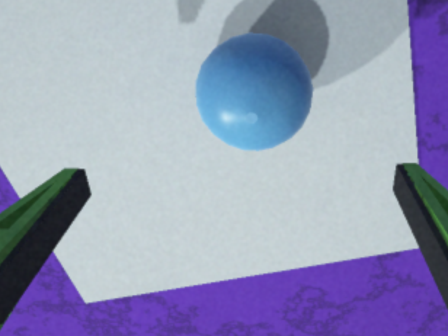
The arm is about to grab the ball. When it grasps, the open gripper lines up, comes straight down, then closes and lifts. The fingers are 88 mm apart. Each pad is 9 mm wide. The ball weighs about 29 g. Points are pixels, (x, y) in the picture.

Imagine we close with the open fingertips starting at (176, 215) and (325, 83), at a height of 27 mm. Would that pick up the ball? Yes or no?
No
